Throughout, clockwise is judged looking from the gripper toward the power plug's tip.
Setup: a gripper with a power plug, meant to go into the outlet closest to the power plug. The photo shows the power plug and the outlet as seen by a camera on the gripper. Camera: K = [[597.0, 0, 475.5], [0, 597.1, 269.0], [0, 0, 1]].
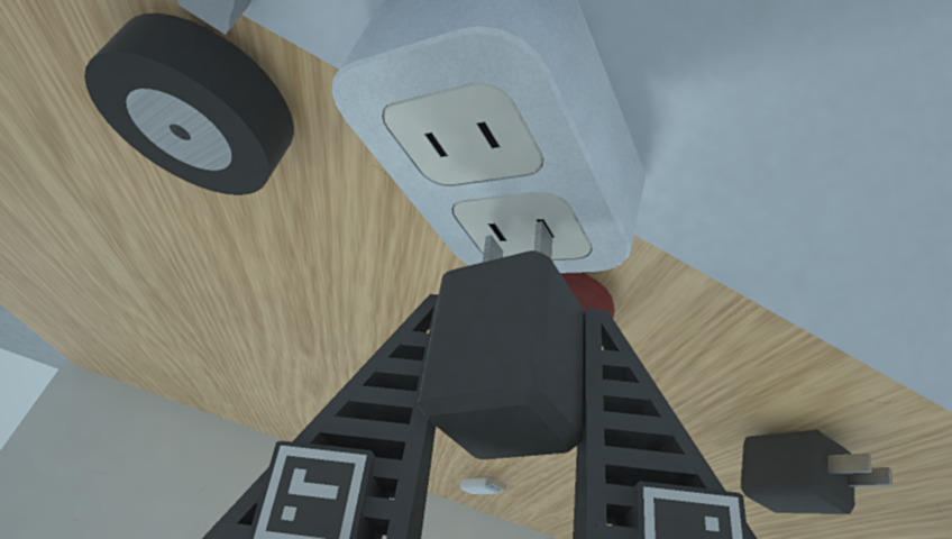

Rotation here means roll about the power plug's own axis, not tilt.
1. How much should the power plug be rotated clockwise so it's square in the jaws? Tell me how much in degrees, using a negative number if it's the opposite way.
28
